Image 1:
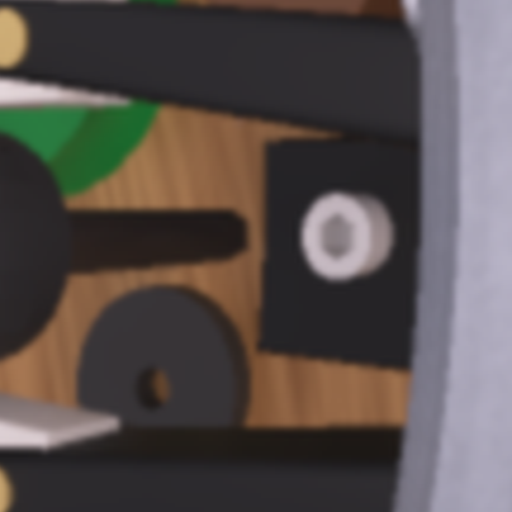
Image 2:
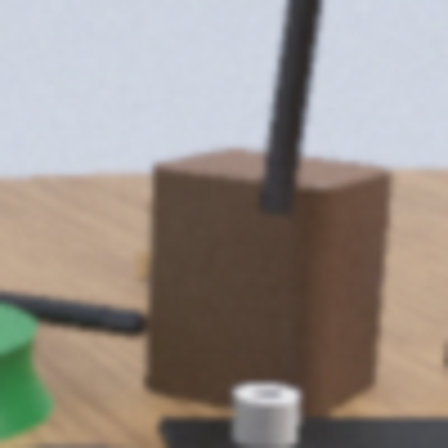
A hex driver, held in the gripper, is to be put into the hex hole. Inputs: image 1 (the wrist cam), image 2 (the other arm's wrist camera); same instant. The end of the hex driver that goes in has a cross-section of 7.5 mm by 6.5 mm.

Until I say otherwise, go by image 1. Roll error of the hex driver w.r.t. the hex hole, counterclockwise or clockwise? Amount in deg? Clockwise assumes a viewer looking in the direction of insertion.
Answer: Hard to tell from this view: probably between 23 degrees clockwise and 7 degrees counterclockwise. I'd look again from closer, or from another side.

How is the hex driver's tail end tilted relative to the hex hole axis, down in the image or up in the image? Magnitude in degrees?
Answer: up, 1 degree

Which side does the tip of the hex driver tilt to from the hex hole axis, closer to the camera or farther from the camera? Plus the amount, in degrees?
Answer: farther, 5 degrees

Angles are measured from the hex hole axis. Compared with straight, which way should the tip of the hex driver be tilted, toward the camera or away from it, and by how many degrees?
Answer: Toward the camera, 5°

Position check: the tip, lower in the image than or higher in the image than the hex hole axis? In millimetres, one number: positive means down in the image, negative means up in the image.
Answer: -2

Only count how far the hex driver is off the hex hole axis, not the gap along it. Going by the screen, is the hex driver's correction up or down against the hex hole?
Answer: The correction is down on the screen.

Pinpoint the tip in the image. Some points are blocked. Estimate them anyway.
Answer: (231, 234)

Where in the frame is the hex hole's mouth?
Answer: (336, 236)

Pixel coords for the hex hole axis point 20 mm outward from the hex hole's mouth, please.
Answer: (287, 243)

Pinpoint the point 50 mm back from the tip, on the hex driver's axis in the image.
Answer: (54, 243)

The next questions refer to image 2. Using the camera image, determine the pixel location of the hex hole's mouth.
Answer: (267, 394)

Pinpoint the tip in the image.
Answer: (275, 213)

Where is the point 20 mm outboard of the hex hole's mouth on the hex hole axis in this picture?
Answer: (272, 303)

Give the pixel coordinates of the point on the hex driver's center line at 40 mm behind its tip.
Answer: (301, 25)

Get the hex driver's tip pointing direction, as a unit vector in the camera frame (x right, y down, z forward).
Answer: [-0.13, 0.93, 0.35]

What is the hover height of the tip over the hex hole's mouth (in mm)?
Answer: 39 mm

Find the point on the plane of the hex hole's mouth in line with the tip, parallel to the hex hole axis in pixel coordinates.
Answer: (264, 391)

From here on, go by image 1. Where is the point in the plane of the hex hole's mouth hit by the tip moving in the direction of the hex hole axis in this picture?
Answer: (336, 223)
